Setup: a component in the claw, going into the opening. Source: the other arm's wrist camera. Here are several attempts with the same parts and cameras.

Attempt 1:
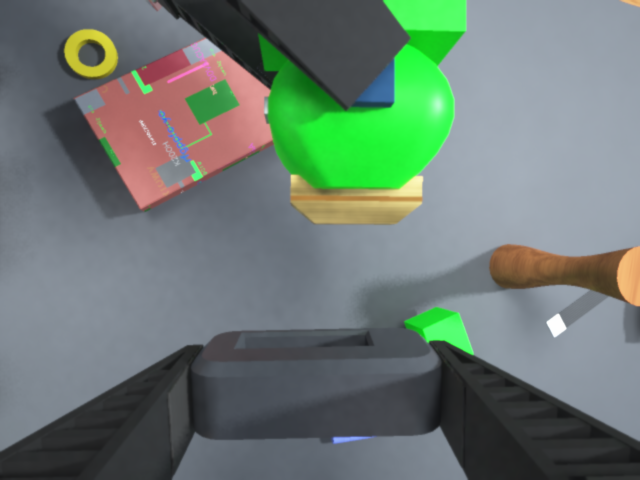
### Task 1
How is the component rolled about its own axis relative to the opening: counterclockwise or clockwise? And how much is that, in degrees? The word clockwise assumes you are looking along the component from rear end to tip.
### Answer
counterclockwise, 2.4°
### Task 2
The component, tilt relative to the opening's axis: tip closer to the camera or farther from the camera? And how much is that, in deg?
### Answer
closer, 7.0°
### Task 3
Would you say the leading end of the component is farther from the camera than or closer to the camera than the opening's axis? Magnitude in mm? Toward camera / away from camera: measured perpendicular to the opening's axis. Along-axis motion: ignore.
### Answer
farther, 0.6 mm

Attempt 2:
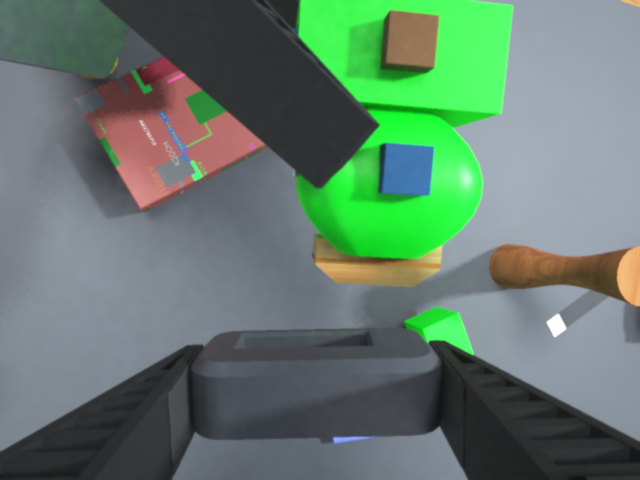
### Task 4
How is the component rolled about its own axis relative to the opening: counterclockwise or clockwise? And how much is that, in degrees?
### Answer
counterclockwise, 4.9°
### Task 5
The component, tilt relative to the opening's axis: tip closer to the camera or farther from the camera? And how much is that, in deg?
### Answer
farther, 0.1°
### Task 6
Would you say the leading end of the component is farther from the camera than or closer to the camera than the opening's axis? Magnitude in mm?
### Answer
farther, 4.1 mm

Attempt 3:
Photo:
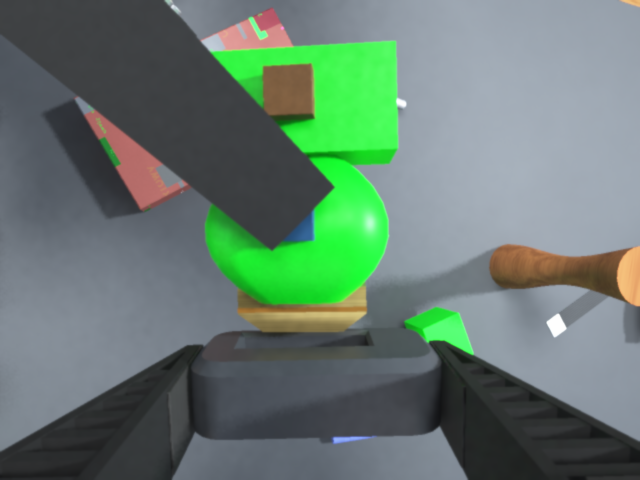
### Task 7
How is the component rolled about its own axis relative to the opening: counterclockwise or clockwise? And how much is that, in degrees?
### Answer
clockwise, 5.3°
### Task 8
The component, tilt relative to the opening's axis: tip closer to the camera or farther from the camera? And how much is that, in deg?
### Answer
closer, 4.5°
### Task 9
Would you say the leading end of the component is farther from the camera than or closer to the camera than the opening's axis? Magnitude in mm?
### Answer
farther, 0.2 mm

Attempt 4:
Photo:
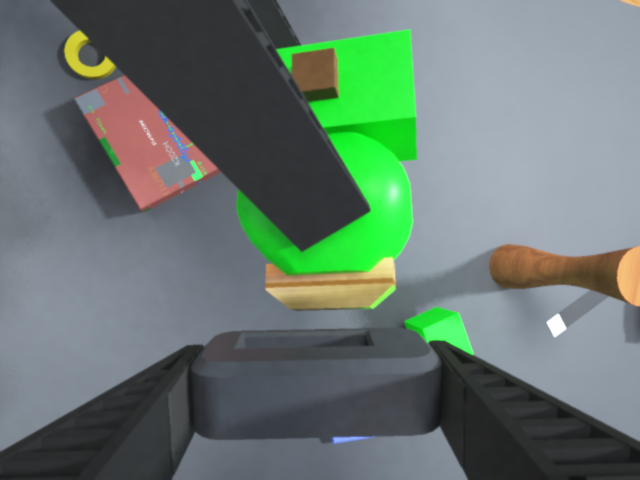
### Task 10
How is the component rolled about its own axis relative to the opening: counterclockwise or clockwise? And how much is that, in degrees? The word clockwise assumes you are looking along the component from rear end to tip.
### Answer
clockwise, 12.7°
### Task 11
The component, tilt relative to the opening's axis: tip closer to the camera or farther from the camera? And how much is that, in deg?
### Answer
closer, 19.2°
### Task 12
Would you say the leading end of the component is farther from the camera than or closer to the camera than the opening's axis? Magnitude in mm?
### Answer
closer, 1.5 mm

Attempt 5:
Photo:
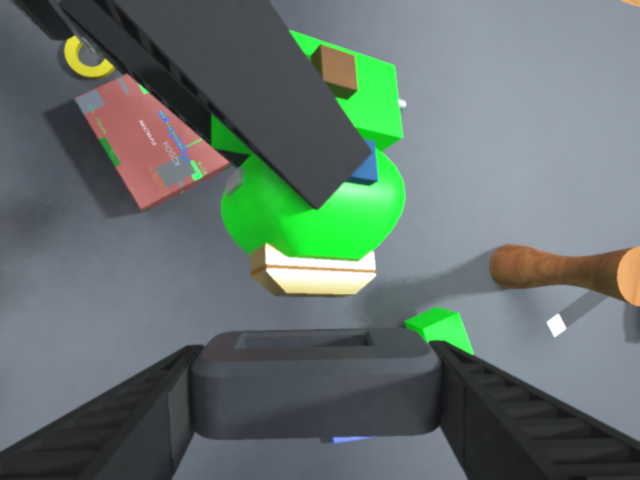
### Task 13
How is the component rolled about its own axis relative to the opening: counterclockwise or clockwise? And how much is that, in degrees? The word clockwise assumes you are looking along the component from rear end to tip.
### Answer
counterclockwise, 30.0°
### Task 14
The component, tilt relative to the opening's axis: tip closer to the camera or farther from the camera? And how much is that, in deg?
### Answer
closer, 20.9°
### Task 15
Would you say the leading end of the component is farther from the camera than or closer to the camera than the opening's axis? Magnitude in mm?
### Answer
farther, 1.5 mm

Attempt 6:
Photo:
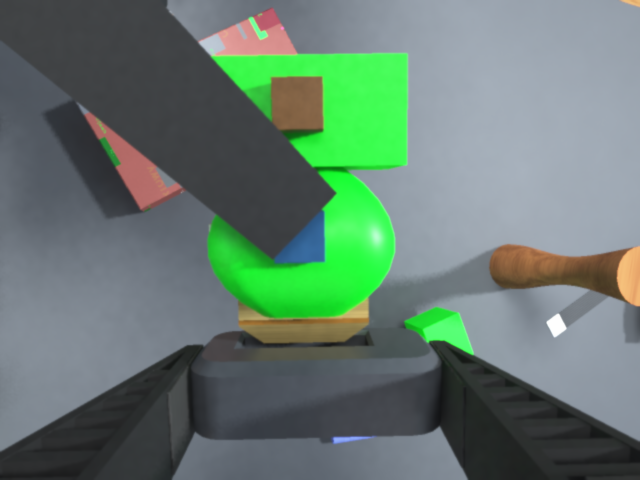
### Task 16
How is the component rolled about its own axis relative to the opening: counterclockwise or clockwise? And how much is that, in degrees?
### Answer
0.0°
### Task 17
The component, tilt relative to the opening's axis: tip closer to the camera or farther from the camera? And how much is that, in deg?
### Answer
0.0°
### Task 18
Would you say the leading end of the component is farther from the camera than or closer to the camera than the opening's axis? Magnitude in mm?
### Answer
0.0 mm

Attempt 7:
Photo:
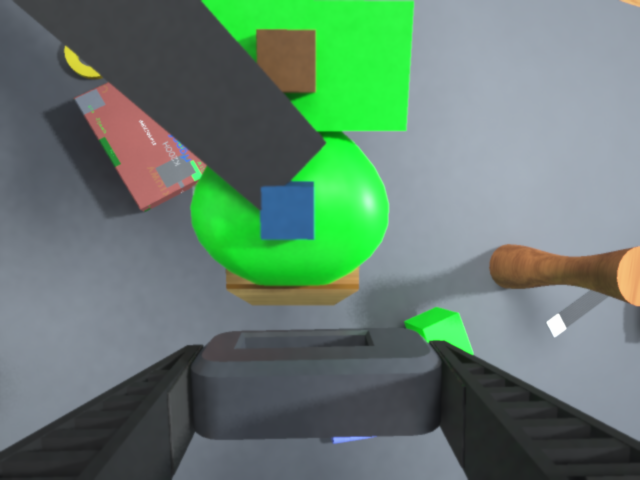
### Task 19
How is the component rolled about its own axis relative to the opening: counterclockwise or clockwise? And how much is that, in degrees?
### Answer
0.0°
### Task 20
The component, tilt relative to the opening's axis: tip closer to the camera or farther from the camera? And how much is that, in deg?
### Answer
farther, 10.9°
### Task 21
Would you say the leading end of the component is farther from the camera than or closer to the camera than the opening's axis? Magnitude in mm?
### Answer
farther, 0.2 mm

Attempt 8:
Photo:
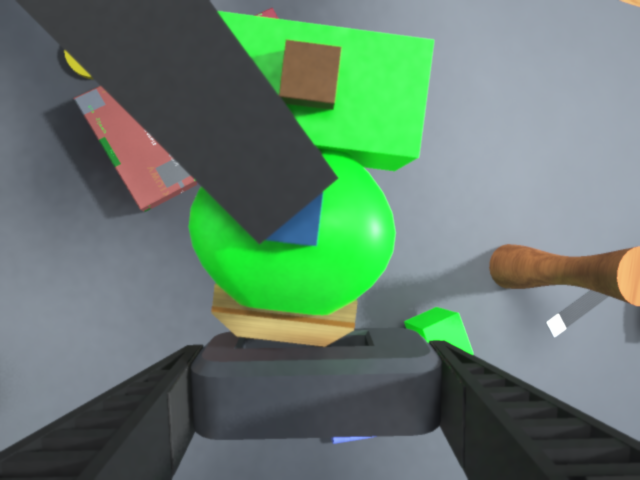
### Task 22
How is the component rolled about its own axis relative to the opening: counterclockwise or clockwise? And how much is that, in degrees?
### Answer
0.0°
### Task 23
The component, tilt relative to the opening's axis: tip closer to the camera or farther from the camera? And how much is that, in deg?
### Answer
closer, 3.5°
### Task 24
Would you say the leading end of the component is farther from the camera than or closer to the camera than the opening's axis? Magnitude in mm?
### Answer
closer, 9.8 mm
